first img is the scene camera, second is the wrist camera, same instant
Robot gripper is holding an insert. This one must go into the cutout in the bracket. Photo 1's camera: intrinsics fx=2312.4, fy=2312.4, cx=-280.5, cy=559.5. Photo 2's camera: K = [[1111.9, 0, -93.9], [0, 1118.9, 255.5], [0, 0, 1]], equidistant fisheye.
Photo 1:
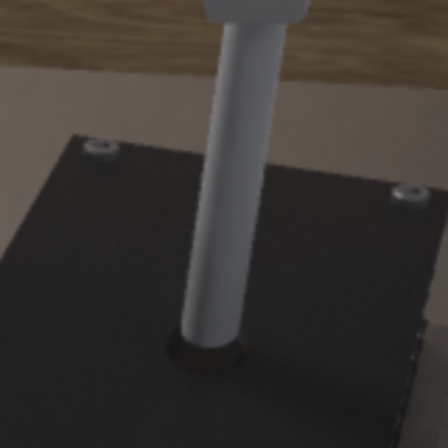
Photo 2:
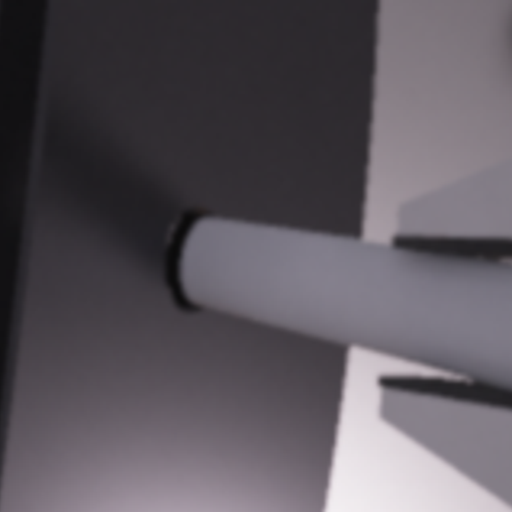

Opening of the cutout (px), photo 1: (206, 346)
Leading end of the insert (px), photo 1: (210, 328)
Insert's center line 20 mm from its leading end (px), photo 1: (232, 177)
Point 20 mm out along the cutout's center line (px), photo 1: (226, 201)
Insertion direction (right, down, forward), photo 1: [0.00, 0.82, 0.57]
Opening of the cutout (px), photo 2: (194, 259)
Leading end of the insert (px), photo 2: (204, 261)
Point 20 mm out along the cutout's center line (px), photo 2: (283, 264)
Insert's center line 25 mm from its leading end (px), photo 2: (320, 285)
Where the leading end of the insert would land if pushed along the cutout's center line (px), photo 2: (193, 260)
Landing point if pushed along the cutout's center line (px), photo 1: (207, 346)

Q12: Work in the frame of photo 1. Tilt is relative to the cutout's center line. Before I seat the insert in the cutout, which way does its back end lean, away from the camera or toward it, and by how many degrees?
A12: Away from the camera, by 4.7 degrees.

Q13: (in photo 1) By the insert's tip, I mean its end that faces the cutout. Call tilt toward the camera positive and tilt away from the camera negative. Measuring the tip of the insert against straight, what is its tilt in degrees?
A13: +4.7°

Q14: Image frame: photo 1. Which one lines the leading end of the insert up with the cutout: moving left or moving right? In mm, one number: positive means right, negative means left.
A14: 0

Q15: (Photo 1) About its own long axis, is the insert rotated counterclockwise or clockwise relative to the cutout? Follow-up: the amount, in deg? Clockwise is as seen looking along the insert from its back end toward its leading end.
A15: 1.2° counterclockwise
